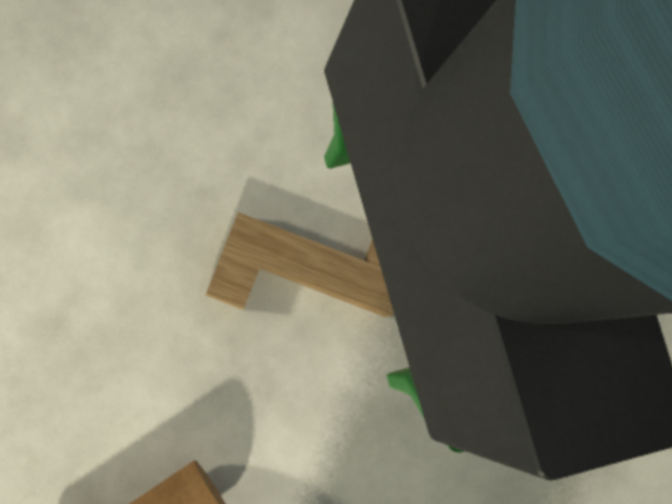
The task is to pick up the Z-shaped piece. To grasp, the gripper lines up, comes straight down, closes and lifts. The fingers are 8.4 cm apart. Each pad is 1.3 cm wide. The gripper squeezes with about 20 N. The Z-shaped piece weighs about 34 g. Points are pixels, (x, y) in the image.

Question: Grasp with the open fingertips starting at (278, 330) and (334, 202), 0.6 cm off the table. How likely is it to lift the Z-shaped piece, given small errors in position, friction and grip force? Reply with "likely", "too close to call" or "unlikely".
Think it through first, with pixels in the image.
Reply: Way in: clear.
The fingers overlap it by 0.9 cm from their tips.
Width at the pads: 2.3 cm
Once gripped, the pads press on it head-on.
Weight: about 34 g
Center of mass: (312, 265), 0.3 cm horizontally from the middle of where it's gripped
The pads can hold that.
Answer: likely
